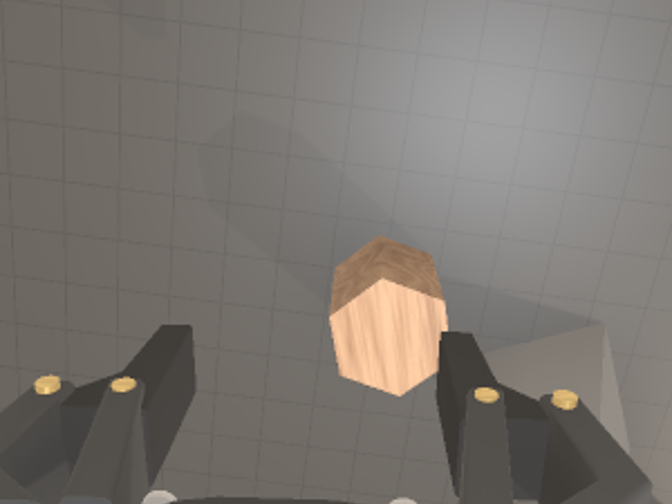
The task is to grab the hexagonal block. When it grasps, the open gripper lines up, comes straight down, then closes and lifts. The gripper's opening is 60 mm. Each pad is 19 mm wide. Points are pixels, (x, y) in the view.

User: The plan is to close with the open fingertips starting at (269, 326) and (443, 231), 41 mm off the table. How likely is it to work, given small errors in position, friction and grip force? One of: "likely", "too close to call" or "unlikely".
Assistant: too close to call
